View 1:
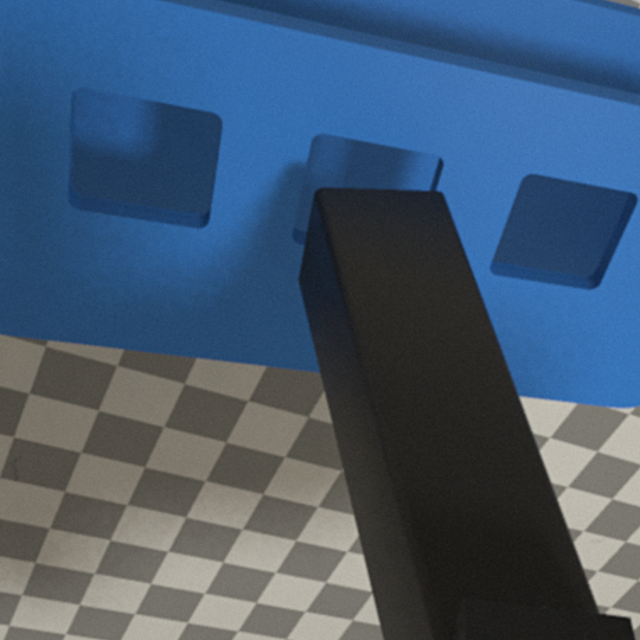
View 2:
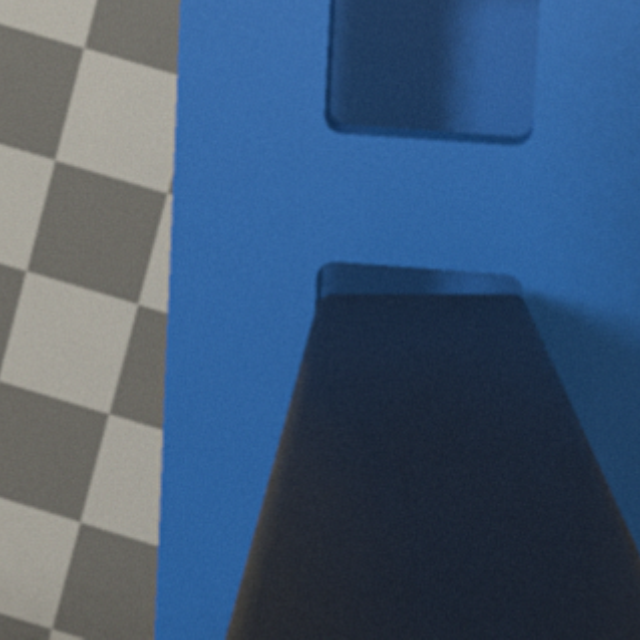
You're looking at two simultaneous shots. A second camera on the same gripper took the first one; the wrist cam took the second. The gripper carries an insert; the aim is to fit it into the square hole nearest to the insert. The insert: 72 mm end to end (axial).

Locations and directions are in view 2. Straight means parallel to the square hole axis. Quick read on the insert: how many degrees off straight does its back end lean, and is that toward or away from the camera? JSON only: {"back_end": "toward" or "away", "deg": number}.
{"back_end": "toward", "deg": 11}
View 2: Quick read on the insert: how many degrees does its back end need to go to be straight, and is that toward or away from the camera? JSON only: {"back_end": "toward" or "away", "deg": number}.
{"back_end": "away", "deg": 11}
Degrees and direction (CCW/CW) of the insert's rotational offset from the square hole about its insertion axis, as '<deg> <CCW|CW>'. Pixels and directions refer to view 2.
3 CCW
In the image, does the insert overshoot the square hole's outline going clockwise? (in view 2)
No.
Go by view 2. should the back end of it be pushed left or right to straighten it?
left
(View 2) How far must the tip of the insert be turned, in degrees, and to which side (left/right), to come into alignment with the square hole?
4 degrees, right
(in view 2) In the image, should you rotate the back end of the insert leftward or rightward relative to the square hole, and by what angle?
Leftward, 4°
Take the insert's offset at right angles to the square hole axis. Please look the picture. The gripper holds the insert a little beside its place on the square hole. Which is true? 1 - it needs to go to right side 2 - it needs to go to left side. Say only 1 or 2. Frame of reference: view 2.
2
